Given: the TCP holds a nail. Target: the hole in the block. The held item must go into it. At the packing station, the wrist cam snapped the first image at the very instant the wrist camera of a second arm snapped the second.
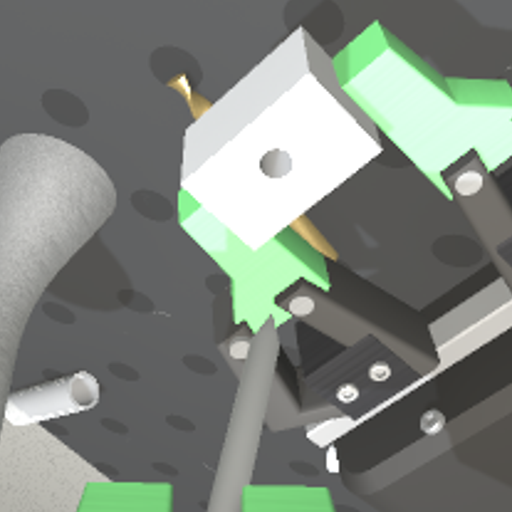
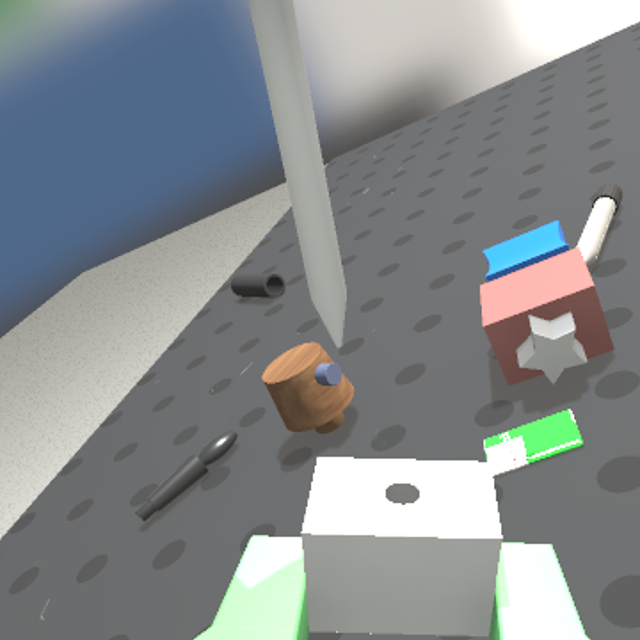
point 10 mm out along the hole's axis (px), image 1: [279, 199]
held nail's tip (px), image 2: [339, 346]

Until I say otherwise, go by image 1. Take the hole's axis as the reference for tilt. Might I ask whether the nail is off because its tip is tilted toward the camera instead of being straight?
Yes
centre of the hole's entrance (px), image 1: [276, 166]
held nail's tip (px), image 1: [271, 316]
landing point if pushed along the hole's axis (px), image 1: [265, 221]

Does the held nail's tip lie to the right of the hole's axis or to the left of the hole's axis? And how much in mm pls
left, 2 mm

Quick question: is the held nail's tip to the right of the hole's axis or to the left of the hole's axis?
left
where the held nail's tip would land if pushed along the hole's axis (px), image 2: [344, 515]

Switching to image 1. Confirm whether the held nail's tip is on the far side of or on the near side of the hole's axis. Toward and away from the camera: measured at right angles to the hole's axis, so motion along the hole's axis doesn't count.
far side

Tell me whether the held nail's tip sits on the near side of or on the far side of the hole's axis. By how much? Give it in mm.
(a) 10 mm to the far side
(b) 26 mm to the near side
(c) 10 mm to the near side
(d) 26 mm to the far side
a
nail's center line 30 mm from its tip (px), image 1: [232, 482]
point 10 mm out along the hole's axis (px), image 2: [404, 430]
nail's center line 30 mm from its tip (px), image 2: [280, 47]
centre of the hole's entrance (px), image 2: [402, 489]
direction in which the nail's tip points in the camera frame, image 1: [0.19, -0.63, 0.75]

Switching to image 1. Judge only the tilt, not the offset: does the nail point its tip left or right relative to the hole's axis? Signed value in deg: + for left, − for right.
-10.7
